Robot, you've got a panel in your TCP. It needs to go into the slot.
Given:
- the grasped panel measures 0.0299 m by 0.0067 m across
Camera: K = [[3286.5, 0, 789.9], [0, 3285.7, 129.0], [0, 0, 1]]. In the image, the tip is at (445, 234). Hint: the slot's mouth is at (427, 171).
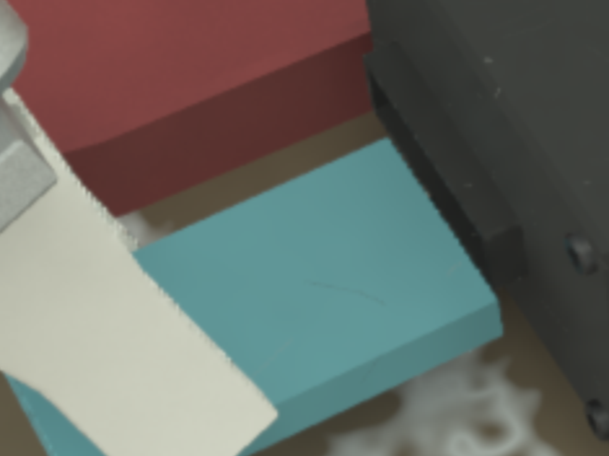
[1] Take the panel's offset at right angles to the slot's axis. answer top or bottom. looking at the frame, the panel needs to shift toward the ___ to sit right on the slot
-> top
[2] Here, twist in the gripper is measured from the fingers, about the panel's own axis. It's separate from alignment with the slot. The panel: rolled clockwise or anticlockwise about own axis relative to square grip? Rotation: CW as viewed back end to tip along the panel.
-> Clockwise
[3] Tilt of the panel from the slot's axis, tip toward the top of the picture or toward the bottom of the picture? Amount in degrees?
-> 0.0°
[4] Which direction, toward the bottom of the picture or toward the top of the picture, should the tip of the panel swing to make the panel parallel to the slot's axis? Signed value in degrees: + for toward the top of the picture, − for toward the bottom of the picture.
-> 0.0
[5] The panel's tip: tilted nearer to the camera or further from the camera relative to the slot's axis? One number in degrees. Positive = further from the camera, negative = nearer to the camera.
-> 0.0
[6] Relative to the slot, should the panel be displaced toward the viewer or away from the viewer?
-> Away from the viewer
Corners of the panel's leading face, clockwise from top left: (388, 136), (498, 299), (504, 334), (394, 171)
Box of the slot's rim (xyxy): [367, 67, 488, 279]
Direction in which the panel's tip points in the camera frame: [0.86, -0.40, 0.31]
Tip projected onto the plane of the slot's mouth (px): (462, 226)
